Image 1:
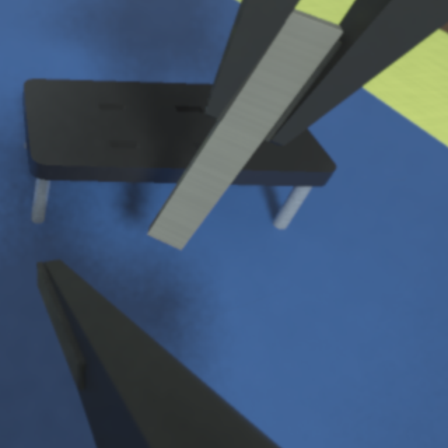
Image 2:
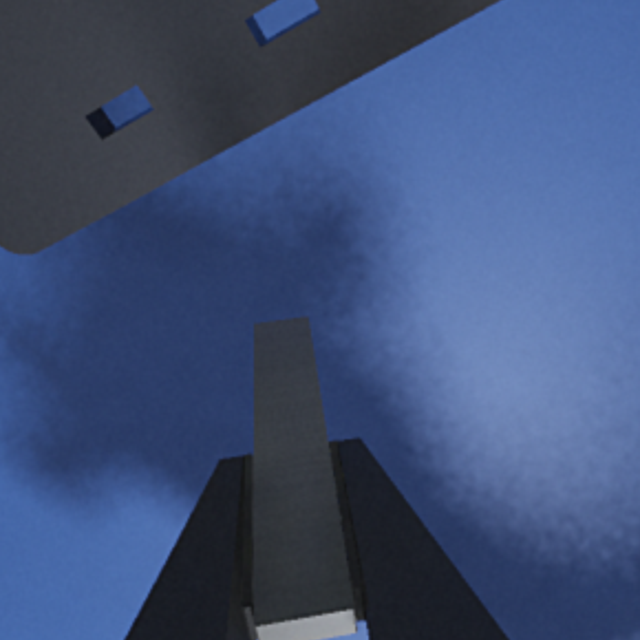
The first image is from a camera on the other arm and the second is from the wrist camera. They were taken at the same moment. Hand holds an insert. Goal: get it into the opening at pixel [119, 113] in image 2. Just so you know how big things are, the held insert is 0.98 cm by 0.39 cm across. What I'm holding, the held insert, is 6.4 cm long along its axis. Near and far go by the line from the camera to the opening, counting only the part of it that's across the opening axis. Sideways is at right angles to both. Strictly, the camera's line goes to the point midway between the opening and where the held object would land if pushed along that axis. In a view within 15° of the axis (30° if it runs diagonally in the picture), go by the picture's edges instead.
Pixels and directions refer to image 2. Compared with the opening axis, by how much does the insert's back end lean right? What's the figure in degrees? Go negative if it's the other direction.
+5
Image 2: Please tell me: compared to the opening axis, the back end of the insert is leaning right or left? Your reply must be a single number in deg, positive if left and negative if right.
-5
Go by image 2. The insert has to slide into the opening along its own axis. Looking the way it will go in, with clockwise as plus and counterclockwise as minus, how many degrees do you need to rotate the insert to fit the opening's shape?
-24°
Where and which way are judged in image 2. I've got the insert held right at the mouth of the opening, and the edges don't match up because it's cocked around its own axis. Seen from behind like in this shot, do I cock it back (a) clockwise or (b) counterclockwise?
b
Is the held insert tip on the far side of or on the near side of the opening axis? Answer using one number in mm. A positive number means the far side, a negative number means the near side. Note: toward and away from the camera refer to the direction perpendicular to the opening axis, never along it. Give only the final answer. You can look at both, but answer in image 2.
+21.4
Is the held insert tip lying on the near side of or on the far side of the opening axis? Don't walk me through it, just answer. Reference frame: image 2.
far side
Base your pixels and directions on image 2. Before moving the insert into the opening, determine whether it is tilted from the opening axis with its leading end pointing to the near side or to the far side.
far side
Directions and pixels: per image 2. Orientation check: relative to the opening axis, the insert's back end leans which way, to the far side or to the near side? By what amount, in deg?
near side, 9°
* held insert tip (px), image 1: (164, 238)
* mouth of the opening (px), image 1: (124, 144)
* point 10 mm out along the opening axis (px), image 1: (131, 120)
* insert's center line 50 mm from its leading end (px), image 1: (272, 82)
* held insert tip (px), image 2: (282, 328)
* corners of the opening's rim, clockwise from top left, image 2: (84, 116), (136, 84), (154, 109), (102, 140)
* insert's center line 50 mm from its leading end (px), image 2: (298, 526)
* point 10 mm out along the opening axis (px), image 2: (95, 133)
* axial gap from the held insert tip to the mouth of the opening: 1.1 mm
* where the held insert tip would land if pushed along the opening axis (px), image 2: (283, 325)
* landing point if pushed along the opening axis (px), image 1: (163, 240)
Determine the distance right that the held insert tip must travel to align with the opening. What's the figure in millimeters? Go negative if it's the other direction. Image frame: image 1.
-19.9
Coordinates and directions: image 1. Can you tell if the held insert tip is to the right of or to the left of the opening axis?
right
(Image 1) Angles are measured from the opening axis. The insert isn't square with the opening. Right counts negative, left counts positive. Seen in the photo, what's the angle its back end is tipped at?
-10°
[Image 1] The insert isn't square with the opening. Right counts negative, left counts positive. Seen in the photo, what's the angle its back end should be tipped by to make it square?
10°
